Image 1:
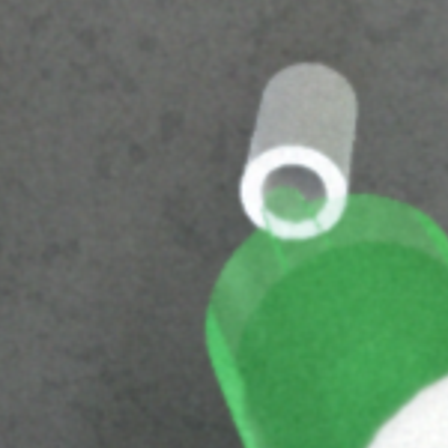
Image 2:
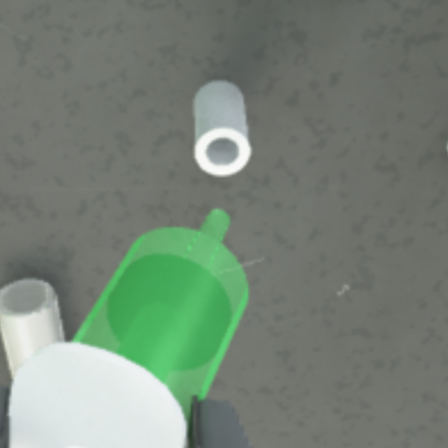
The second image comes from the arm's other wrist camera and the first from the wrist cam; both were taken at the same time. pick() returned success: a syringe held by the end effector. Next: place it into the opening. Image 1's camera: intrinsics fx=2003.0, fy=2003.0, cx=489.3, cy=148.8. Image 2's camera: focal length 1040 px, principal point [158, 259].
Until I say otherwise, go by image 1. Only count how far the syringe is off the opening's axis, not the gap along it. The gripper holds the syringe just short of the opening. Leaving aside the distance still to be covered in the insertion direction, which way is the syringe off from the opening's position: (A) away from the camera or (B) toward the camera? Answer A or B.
B

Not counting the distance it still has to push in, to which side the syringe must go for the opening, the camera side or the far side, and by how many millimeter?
To the far side, 6 mm.

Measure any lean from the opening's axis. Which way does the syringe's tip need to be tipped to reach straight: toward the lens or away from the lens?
Toward the lens, by 5°.
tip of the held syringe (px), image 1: [282, 206]
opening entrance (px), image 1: [293, 193]
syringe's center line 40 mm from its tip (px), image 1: [403, 437]
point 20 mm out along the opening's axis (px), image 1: [275, 296]
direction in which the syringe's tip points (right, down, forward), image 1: [-0.32, -0.42, 0.85]
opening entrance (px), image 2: [222, 152]
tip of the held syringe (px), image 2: [219, 218]
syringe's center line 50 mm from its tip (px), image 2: [126, 391]
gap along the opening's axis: 14 mm
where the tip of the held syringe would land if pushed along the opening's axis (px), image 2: [216, 178]
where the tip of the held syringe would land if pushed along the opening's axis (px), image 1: [295, 138]

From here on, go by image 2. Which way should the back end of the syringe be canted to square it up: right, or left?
It should be canted right.
